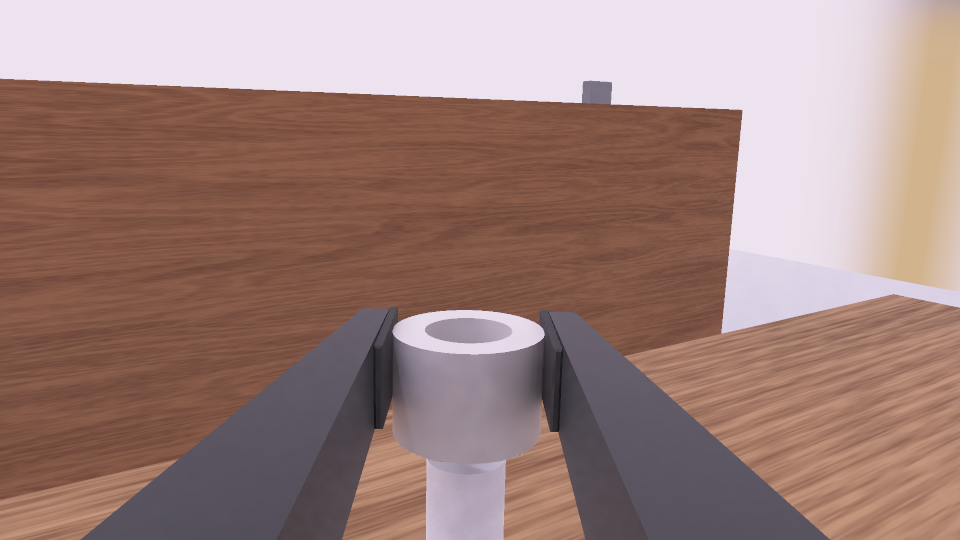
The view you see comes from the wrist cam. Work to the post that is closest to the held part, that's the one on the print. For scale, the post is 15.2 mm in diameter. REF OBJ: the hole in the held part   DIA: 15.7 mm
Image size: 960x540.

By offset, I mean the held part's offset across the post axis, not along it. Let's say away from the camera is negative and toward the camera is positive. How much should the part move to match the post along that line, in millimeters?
-3.7 mm
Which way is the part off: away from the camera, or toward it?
toward
